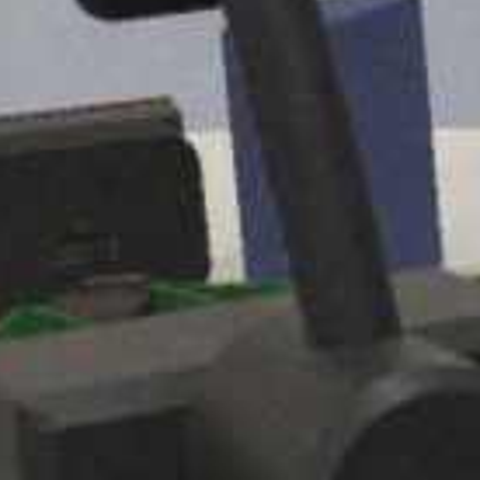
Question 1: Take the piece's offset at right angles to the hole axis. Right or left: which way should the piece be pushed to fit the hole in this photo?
It should be pushed to the left.
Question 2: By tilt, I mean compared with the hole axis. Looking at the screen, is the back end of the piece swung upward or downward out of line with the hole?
downward
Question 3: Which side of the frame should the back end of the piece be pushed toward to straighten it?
Right
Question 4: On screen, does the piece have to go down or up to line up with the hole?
Up
